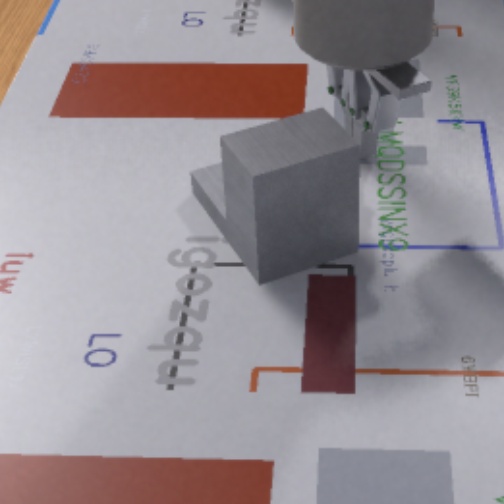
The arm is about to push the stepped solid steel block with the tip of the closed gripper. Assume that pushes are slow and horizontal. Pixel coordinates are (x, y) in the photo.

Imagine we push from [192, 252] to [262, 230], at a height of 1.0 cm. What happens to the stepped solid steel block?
It slides along with almost no turn.
